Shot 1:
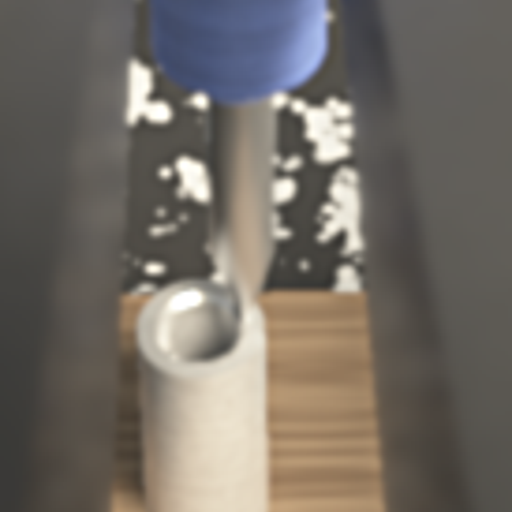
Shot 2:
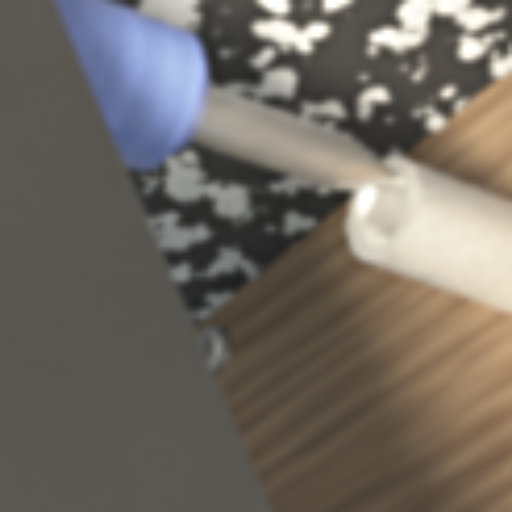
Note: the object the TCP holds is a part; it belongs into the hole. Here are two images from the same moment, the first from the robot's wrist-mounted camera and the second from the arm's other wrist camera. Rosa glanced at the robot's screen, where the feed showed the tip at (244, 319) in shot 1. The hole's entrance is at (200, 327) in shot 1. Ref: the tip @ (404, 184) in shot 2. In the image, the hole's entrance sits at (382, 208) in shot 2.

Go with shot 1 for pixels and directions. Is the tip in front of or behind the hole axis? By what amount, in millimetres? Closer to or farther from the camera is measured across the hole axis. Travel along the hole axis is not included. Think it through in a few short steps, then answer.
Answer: Shot 1: tip at (244, 319), hole at (200, 327)
Shot 2: tip at (404, 184), hole at (382, 208)
Let g be the gap along the axis, d the offset away from shot 1's camera, and s the offset to the right in shot 1
s ≈ 3.1 mm
In shot 1 it looks 0.4 mm out along the axis: 0.71 g + 0.7 d - 0.01 s = 0.4
In shot 2 it looks -2.5 mm across the axis (down is positive): -0.71 d - 0.71 s = -2.5
Solving: g = 0.2 mm, d = 0.4 mm
=> 0.4 mm behind

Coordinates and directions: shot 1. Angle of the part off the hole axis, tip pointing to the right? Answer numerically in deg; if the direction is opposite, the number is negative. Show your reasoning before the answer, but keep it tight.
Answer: Tip at (244, 319)
20 mm back along its center line: (239, 92)
If it were straight, that would be at (238, 85)
The difference has a component of 0.5 px to the right
At about 14.88 px/mm, that's 0.5 / 14.88 = 0.0 mm
Its back end leans asin(0.0 / 20) = 0° that way
=> 0

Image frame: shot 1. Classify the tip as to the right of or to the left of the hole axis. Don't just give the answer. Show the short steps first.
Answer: Tip at (244, 319), hole at (200, 327)
Gap along the axis ≈ 0.2 mm
Pushed straight in, it lands at (244, 321)
Its miss has a component of 43.5 px to the right
Scale that way ≈ 14.08 px/mm
Offset = 43.5 / 14.08 = 3.1 mm
=> right

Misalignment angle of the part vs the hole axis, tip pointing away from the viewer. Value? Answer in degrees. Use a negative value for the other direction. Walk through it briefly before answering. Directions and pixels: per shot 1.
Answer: Tip at (244, 319)
20 mm back along its center line: (239, 92)
If it were straight, that would be at (238, 85)
The difference has a component of 6.7 px toward the viewer
At about 9.7 px/mm, that's 6.7 / 9.7 = 0.7 mm
Its back end leans asin(0.7 / 20) = 2° that way, so its tip points away from the viewer
=> 2
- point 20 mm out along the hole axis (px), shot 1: (192, 92)
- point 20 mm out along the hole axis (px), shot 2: (183, 133)
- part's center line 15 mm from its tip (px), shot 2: (256, 132)
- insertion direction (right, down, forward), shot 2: [0.88, 0.33, 0.34]
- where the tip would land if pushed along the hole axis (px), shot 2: (405, 185)

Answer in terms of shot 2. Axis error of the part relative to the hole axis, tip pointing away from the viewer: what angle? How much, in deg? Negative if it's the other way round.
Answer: 1

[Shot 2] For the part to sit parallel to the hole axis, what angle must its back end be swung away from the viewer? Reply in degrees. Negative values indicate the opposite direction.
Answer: 1
